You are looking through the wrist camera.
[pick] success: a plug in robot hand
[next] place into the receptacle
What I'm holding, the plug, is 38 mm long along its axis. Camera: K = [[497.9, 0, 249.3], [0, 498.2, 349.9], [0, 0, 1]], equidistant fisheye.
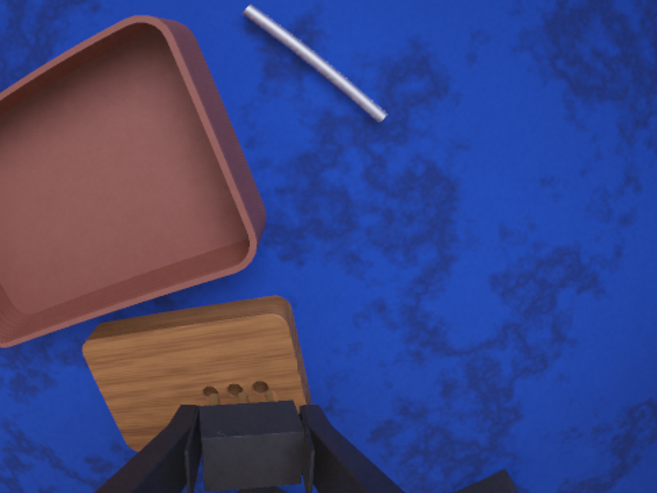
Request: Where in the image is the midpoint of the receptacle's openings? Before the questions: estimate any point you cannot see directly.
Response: (238, 400)
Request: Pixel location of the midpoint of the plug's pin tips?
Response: (242, 408)
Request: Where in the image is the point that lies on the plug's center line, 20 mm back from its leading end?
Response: (247, 435)
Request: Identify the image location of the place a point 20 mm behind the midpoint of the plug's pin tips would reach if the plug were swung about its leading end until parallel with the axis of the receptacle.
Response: (234, 440)
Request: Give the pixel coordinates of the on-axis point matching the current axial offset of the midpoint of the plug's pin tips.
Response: (232, 422)
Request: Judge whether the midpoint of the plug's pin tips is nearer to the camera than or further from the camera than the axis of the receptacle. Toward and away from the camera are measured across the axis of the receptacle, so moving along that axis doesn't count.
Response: Nearer
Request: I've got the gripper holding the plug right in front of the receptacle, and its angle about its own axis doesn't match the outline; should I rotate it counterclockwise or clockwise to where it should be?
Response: Rotate it 13° counterclockwise.
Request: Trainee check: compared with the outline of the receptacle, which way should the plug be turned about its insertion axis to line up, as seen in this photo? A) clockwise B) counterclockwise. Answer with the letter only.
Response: B
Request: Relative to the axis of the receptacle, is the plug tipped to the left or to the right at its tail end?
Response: Right
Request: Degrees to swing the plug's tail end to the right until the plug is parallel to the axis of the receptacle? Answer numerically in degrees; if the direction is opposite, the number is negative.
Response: -13
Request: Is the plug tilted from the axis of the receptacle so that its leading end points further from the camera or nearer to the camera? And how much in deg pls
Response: 11° further
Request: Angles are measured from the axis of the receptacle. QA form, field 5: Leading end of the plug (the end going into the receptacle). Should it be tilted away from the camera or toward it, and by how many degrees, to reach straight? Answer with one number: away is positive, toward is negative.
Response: -11°
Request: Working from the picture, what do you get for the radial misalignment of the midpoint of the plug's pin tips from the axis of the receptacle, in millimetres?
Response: 10
